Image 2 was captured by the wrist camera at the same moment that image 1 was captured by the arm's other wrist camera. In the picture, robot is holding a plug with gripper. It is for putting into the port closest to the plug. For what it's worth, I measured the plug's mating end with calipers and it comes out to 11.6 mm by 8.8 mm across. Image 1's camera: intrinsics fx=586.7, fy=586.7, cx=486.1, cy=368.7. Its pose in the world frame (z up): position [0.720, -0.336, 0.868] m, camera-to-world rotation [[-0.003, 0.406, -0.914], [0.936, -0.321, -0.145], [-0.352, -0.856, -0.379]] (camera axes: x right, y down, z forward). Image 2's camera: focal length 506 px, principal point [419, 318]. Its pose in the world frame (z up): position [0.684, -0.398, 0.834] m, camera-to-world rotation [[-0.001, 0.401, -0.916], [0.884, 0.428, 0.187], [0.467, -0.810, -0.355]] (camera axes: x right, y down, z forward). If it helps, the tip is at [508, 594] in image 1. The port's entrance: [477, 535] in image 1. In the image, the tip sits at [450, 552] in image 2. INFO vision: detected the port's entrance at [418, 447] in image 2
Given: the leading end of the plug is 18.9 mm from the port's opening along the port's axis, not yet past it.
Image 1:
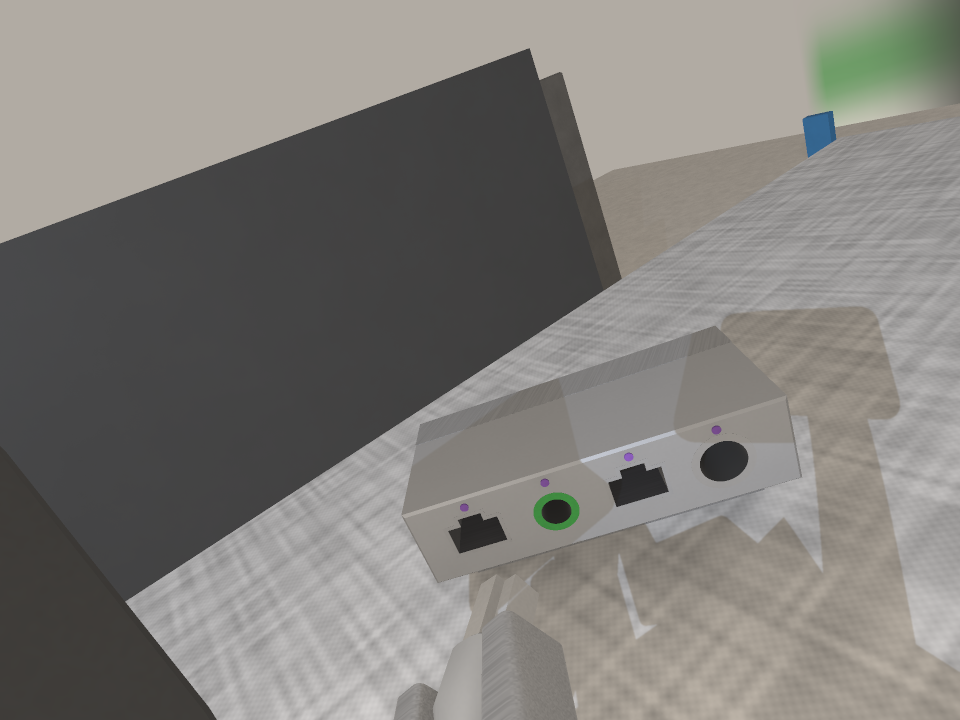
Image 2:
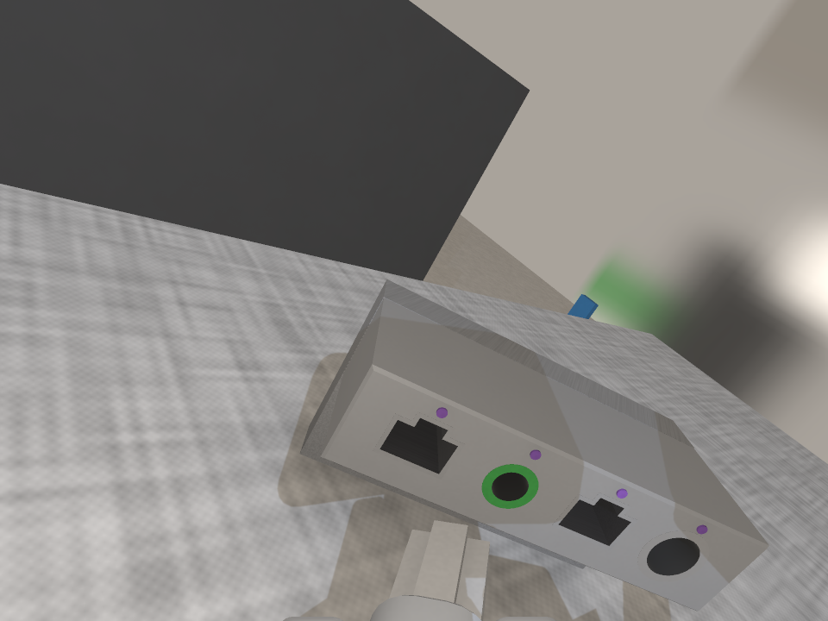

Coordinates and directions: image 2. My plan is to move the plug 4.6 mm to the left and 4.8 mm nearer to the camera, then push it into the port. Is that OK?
No. Swing the plug's rear end 12° to the right and 8° further from the camera, pivoting on its tip. Turn it 28° clockwise, as seen from its rear end. Then make that move, and push it straight in.
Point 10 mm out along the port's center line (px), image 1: [477, 565]
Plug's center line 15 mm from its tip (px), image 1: [491, 658]
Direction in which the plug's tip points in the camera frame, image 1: [0.24, -0.45, 0.86]
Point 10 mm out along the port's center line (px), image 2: [418, 486]
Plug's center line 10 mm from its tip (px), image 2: [438, 606]
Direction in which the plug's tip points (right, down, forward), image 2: [0.21, -0.27, 0.94]
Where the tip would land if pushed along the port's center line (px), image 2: [444, 468]
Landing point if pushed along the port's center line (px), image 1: [506, 533]

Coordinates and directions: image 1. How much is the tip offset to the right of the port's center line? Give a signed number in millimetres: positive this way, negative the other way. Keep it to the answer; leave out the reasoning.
+6.6

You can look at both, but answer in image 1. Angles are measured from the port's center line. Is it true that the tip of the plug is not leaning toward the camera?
No
